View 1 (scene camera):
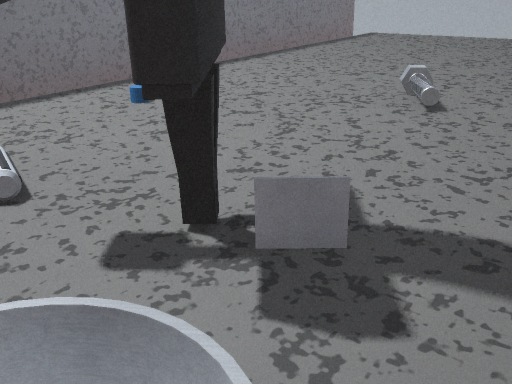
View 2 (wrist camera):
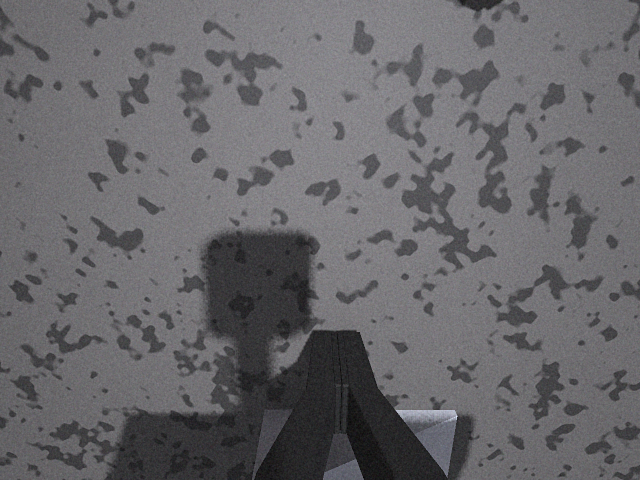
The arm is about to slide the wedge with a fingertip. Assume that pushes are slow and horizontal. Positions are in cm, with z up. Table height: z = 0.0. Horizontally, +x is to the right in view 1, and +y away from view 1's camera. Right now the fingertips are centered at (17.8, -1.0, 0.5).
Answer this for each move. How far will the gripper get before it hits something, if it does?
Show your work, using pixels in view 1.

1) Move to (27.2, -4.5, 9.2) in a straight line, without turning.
Path of the gripper's tip: (201, 217) to (397, 66)
Height above the table: 0.5 cm to 9.2 cm
After 3.1 cm, a finger hits the wedge at (255, 189).
Answer: About 3.1 cm
